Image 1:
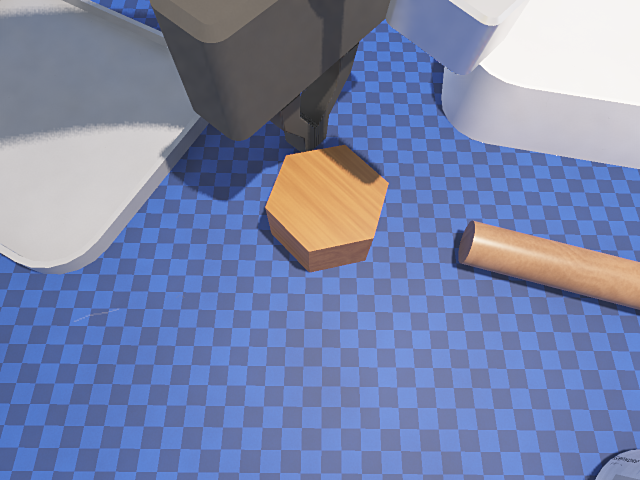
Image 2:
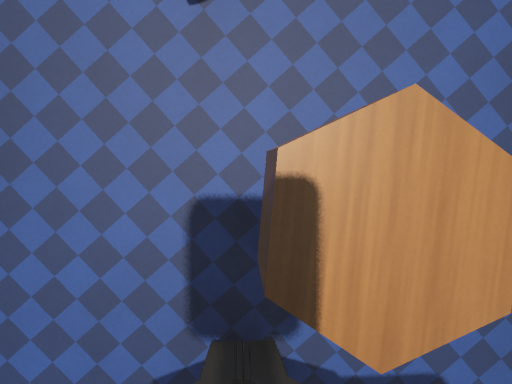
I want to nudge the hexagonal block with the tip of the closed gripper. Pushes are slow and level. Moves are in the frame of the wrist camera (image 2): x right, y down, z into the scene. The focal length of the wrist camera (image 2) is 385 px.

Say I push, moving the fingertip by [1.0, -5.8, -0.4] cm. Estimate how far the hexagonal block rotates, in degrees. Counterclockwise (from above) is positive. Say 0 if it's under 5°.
-33
